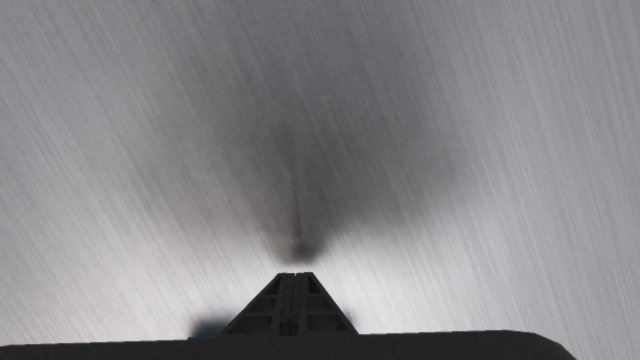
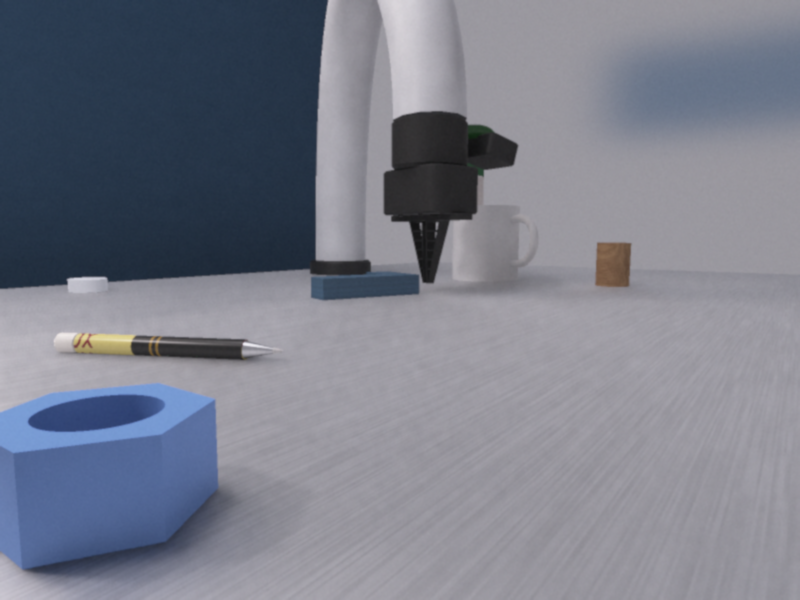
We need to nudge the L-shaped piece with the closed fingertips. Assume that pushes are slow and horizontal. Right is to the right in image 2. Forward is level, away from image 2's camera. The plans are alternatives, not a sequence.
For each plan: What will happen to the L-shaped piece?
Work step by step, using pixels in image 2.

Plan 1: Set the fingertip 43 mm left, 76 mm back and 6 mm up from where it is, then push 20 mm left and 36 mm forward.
Center of mass: [371, 284]
Path: [383, 283] to [363, 279]
Looking along the push, its line passes 9 mm left of the center of mass.
Pushing on the left turns it clockwise.
Answer: It slides, and turns clockwise by about 15° (seen from above).

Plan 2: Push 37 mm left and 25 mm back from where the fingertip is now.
Center of mass: [371, 284]
Path: [428, 283] to [391, 285]
Looking along the push, its line passes 1 mm left of the center of mass.
That leaves almost no lever to turn it.
Answer: It slides along with almost no turn.
